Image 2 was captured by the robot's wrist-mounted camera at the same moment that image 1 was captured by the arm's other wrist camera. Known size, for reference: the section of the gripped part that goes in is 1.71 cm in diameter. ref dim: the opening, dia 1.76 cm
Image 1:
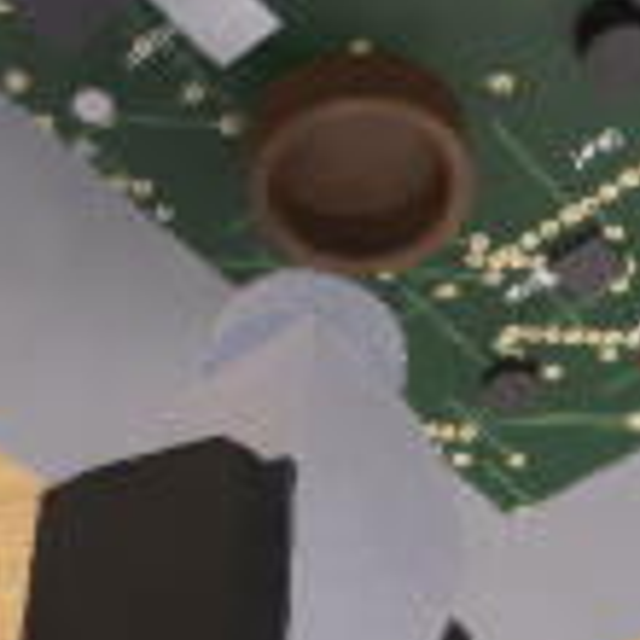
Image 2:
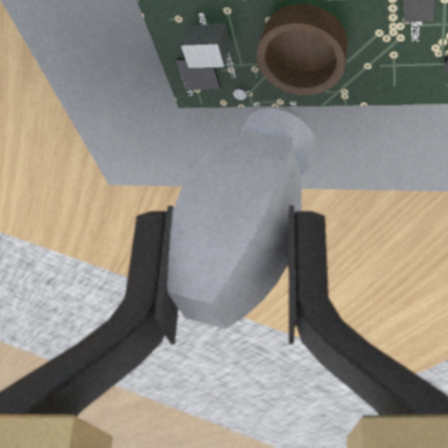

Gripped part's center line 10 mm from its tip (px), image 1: (302, 392)
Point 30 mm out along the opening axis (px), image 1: (383, 417)
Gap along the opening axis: 16.2 mm
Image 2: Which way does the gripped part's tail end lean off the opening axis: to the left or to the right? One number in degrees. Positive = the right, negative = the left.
-10
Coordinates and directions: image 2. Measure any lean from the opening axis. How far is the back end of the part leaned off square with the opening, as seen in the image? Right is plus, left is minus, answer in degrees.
-10°
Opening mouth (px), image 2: (300, 61)
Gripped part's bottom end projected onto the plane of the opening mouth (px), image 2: (296, 78)
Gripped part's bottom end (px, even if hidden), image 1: (314, 324)
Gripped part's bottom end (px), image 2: (286, 122)
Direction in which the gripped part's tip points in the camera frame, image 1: [0.06, -0.62, 0.78]
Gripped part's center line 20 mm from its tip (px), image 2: (255, 188)
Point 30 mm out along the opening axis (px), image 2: (280, 149)
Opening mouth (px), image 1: (362, 192)
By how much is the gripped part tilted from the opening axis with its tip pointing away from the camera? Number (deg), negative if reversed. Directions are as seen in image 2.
-5
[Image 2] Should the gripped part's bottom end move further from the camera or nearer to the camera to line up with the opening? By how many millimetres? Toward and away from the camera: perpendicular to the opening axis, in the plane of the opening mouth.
5.6 mm nearer
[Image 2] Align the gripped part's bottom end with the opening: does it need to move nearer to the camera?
Yes
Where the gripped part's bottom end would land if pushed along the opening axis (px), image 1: (308, 210)
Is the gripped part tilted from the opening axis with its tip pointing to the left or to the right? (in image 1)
Right
